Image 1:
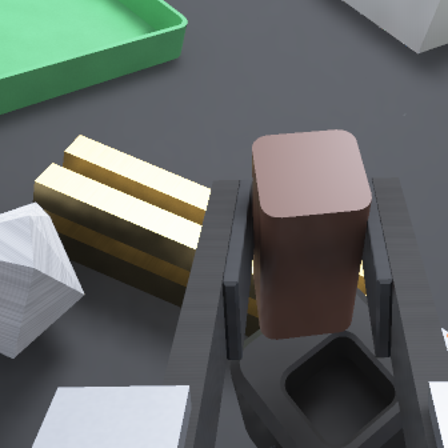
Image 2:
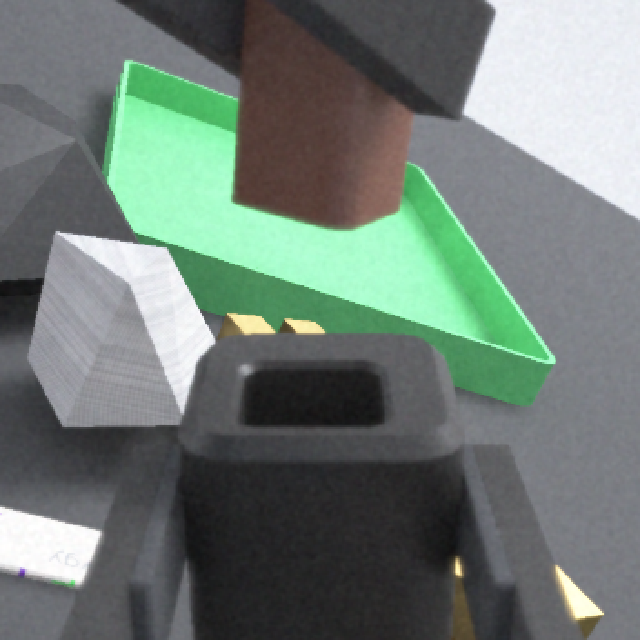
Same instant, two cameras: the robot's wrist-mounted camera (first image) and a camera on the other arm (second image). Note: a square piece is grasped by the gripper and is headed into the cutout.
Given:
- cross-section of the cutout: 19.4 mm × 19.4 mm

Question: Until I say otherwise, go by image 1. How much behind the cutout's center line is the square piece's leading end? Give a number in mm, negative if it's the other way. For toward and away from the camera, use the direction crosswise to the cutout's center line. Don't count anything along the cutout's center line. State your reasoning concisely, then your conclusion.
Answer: Image 1: tip at (301, 295), cutout at (339, 386)
Image 2: tip at (316, 205), cutout at (312, 391)
Let g be the gap along the axis, d the offset away from image 1's camera, and s the offset to the right in image 1
s ≈ -7.3 mm
In image 1 it looks 17.8 mm out along the axis: 0.37 g + 0.93 d + 0.05 s = 17.8
In image 2 it looks 25.6 mm out along the axis: 0.9 g + 0.34 d - 0.26 s = 25.6
Solving: g = 22.3 mm, d = 10.7 mm
Final answer: 10.7
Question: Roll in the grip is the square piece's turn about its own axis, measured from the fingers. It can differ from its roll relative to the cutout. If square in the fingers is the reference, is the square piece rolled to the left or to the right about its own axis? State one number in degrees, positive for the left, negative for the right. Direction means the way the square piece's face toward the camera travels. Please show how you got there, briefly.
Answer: Across its tip, its midline runs from (256, 300) to (345, 290)
Square in the fingers, that would run from (256, 295) to (346, 296)
So it's rolled about 8° to the right
Final answer: -8
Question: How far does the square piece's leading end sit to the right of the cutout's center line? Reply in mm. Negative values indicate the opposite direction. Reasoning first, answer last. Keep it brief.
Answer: Tip at (301, 295), cutout at (339, 386)
Gap along the axis ≈ 22.2 mm
Pushed straight in, it lands at (305, 341)
Its miss has a component of 32.5 px to the left
Scale that way ≈ 4.44 px/mm
Offset = 32.5 / 4.44 = 7.3 mm
Final answer: -7.3
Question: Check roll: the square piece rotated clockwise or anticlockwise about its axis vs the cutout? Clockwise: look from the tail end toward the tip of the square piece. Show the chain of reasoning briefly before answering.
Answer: Across its tip, its midline runs from (256, 300) to (345, 290)
Matched to the cutout, that would run from (265, 319) to (335, 272)
So it's rolled about 30° clockwise
Final answer: Clockwise
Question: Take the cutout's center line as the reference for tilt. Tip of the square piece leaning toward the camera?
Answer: Yes
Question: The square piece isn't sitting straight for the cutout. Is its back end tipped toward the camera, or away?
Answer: Away
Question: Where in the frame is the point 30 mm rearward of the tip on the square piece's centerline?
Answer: (308, 204)
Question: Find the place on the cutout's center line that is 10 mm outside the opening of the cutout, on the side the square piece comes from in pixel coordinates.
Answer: (339, 368)
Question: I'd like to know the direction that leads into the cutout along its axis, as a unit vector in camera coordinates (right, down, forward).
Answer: [0.04, 0.64, 0.76]
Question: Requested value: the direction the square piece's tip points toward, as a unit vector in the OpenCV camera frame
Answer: [-0.04, 0.70, 0.71]
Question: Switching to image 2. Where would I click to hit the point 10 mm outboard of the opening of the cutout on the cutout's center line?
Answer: (311, 323)
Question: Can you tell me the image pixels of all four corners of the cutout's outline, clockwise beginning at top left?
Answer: (245, 362), (380, 362), (387, 424), (235, 424)
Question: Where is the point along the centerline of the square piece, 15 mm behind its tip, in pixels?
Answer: (329, 93)
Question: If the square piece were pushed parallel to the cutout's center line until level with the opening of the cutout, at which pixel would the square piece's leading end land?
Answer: (317, 353)
